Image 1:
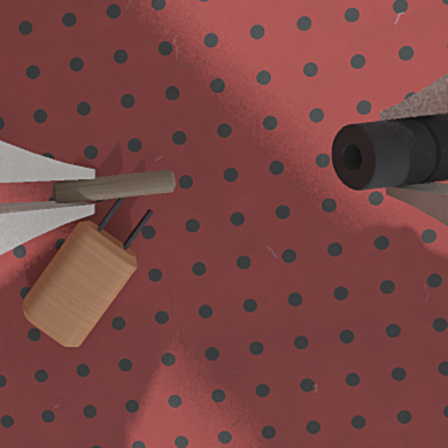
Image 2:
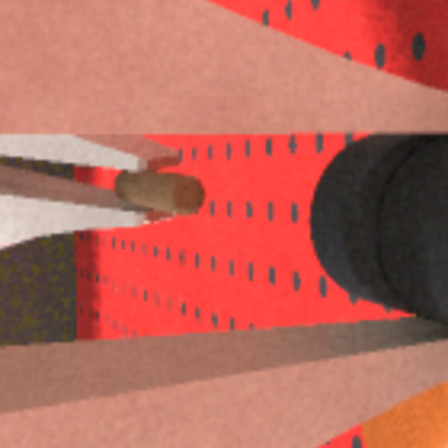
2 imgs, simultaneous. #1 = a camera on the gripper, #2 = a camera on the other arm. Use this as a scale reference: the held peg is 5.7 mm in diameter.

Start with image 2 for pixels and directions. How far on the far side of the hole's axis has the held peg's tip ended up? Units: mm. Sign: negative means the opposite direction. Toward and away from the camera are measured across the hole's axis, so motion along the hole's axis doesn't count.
-5.2

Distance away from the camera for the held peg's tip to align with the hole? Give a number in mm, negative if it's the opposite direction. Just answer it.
+5.2

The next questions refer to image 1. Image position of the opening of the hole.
(351, 157)

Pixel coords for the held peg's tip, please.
(173, 180)

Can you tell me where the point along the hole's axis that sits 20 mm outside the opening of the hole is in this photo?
(274, 166)

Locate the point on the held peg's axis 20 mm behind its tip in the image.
(93, 188)

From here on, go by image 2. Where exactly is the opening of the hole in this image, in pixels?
(385, 216)

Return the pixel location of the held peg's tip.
(187, 195)

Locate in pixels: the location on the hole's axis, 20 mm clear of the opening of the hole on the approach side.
(305, 204)

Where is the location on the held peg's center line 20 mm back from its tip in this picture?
(147, 187)

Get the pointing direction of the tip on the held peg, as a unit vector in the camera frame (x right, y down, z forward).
[0.52, 0.01, -0.86]

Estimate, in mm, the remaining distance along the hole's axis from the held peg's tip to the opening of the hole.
47.4 mm

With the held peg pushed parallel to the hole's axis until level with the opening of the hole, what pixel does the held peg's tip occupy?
(338, 221)

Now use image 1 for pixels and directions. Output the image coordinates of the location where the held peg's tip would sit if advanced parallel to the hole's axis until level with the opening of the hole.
(366, 158)
